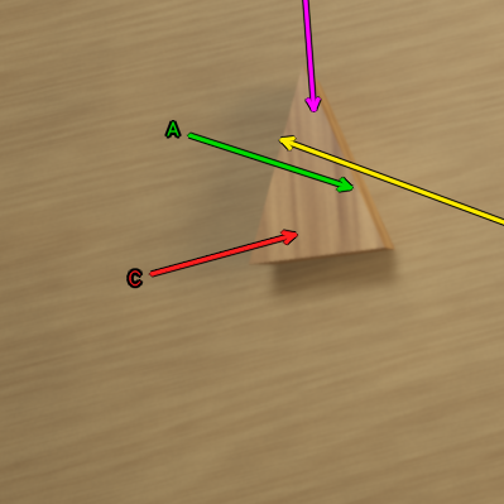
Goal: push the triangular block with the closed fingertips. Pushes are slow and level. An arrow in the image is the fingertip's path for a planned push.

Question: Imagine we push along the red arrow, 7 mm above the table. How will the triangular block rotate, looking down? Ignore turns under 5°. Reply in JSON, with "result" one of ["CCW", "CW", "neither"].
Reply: {"result": "CCW"}
